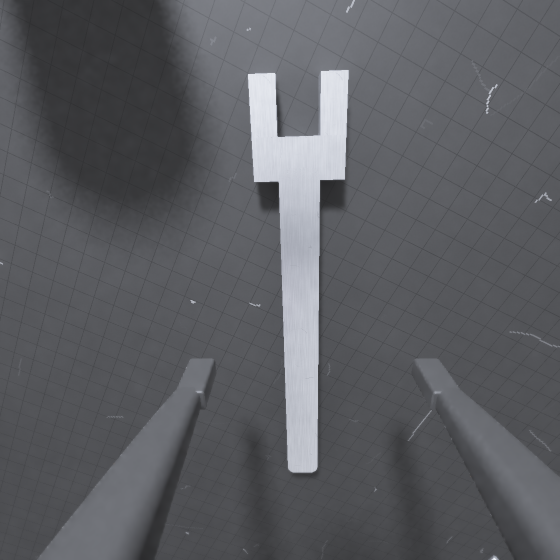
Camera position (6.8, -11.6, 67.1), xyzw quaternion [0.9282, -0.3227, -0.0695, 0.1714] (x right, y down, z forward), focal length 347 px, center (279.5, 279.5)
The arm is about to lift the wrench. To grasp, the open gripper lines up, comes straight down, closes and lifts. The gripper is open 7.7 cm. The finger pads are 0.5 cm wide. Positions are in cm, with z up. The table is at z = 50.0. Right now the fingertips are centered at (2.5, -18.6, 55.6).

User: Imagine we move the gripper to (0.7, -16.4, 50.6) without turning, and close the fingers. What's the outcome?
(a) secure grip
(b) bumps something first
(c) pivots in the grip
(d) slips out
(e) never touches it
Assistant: a
